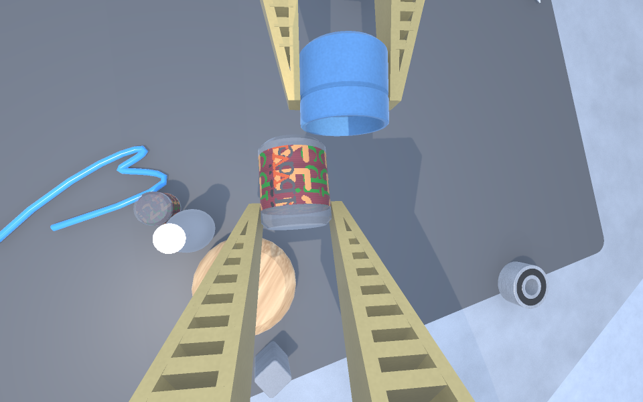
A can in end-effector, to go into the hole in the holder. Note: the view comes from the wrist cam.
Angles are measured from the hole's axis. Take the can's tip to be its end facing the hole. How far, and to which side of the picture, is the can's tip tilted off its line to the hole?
3° to the left
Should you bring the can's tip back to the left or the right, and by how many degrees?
The right, 3°
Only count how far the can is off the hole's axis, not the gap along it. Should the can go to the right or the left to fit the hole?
It should go to the right.
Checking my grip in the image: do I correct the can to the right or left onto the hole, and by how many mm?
Right, 18.2 mm
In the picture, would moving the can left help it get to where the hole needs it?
No
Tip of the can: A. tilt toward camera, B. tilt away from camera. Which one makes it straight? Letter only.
A
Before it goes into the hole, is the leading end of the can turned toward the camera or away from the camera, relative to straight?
away
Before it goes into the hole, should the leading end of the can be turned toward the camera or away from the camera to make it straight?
toward
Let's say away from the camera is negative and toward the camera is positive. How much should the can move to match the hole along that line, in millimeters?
+7.4 mm
